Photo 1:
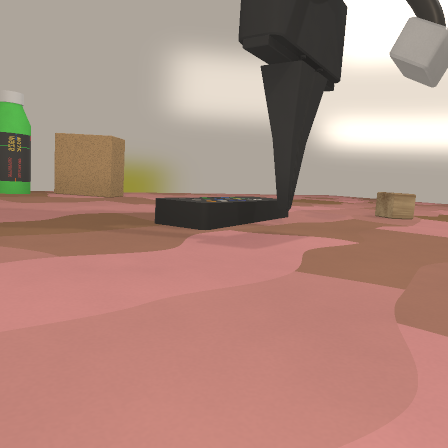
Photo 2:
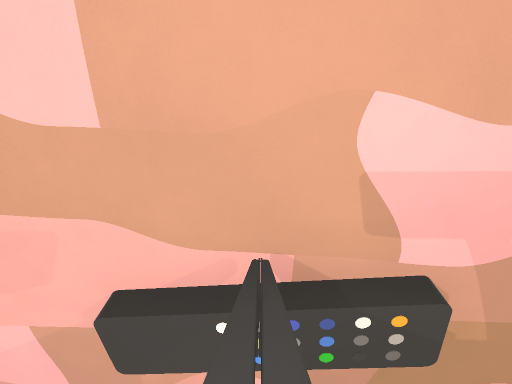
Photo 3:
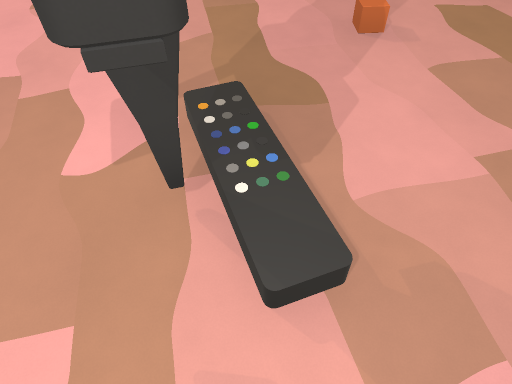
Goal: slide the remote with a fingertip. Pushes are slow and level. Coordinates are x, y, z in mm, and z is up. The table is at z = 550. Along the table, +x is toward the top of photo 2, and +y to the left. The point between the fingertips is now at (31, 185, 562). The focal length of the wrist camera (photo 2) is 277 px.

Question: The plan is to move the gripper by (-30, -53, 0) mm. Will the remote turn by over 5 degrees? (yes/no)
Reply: yes

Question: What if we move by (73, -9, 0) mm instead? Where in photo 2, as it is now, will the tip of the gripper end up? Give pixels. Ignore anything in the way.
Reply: (292, 82)
